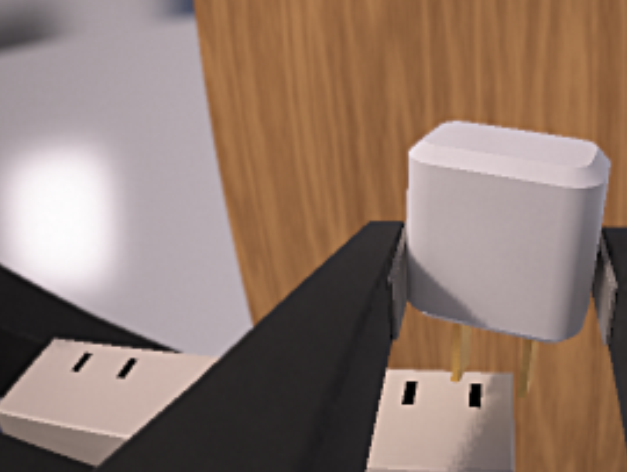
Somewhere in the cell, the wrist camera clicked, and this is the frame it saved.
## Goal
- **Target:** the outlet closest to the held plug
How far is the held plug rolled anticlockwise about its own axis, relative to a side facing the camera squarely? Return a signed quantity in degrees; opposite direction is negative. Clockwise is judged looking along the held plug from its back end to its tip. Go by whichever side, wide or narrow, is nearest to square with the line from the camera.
-13.2
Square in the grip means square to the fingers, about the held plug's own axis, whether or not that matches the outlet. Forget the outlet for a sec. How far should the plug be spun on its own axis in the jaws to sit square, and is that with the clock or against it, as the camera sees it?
15.4 degrees against the clock
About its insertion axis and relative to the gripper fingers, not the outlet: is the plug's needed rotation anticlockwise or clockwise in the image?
anticlockwise
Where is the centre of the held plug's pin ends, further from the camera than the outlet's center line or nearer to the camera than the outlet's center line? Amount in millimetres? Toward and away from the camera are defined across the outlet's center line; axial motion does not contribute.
Nearer, 1.9 mm
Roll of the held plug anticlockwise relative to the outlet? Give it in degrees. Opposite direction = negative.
-15.4
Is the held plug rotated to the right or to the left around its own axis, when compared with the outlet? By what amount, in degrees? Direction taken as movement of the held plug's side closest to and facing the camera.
Left, 15.4°
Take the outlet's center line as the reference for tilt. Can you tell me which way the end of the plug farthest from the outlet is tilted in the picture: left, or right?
Right
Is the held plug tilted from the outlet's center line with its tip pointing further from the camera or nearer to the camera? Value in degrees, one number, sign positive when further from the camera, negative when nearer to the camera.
+0.3
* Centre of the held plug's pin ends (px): (492, 381)
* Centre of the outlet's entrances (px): (442, 394)
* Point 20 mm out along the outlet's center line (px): (439, 307)
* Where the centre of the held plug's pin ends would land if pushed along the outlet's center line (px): (492, 400)
